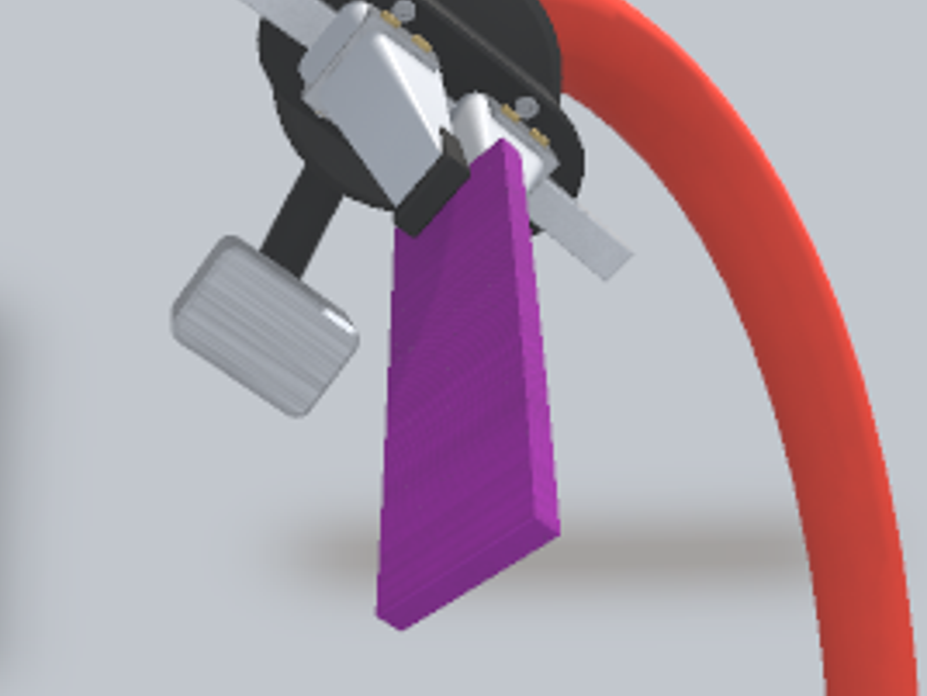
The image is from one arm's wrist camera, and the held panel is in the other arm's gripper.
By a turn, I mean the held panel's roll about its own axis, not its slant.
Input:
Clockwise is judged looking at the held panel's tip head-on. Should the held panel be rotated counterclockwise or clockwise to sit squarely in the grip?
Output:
Counterclockwise
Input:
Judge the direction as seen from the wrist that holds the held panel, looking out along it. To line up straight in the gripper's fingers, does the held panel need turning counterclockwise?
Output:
No
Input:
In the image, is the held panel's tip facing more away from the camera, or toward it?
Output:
Toward
